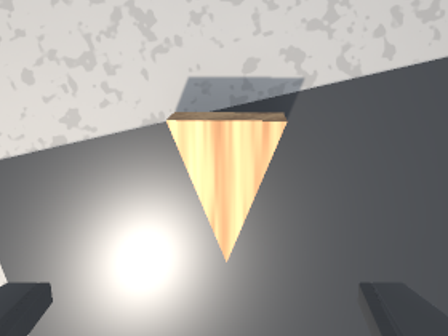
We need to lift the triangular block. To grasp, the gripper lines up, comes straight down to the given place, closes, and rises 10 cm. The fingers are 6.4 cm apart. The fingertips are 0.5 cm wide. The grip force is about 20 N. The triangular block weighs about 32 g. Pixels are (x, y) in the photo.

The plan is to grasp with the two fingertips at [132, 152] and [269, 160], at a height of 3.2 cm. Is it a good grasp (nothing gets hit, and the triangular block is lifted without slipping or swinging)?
No
